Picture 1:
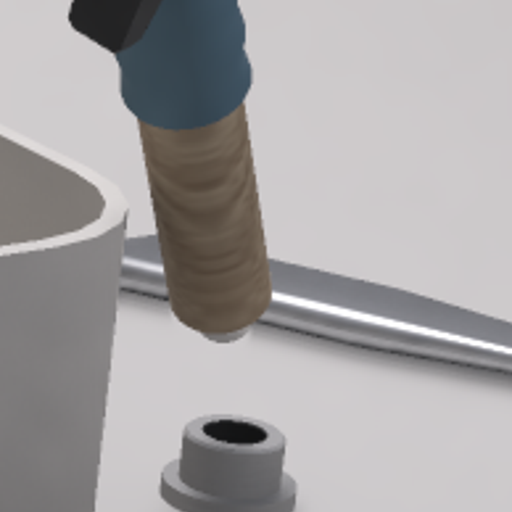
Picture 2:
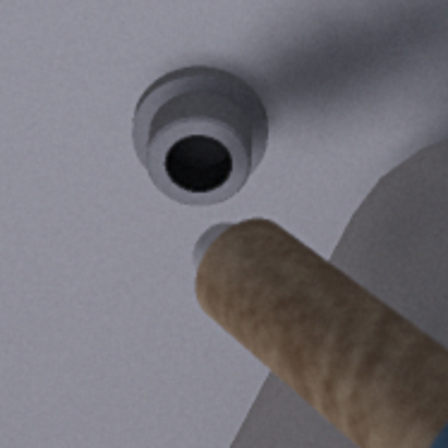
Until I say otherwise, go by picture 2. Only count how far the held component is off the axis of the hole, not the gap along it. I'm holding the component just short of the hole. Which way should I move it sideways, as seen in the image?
Left.

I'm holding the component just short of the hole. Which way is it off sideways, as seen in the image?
Right.

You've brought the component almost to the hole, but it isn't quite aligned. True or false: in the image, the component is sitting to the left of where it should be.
False

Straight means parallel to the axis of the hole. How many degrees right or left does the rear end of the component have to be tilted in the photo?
33° left.

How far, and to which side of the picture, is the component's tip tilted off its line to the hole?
33° to the left

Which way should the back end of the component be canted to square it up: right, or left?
It should be canted left.

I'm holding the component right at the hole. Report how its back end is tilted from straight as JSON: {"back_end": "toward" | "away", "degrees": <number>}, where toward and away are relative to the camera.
{"back_end": "toward", "degrees": 7}

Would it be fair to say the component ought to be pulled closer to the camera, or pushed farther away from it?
pulled
